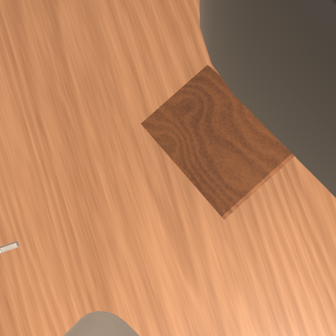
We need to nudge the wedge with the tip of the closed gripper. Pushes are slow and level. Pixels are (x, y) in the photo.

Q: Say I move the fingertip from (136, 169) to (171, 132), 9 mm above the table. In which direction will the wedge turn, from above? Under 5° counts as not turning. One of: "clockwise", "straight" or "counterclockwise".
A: clockwise
